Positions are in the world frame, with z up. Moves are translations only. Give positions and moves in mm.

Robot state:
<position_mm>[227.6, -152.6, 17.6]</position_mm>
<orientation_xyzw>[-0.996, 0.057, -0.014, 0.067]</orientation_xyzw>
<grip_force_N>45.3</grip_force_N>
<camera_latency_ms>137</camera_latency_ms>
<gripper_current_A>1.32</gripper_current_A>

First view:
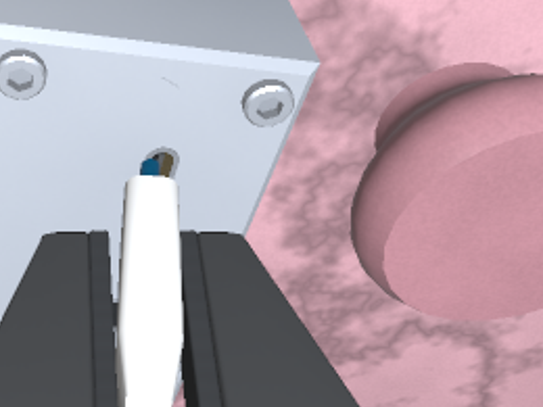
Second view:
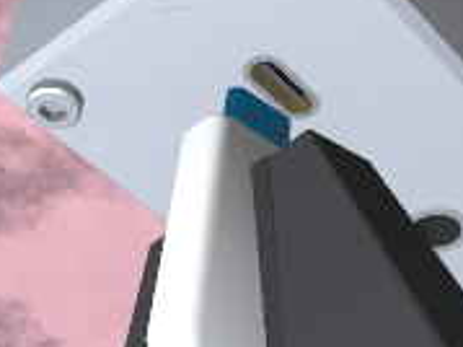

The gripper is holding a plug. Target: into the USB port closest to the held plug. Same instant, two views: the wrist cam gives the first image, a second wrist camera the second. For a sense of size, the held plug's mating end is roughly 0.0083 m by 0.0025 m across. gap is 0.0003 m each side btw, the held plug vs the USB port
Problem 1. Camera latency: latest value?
137 ms

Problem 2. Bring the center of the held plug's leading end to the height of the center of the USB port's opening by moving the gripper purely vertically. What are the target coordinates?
[227.6, -152.6, 14.7]
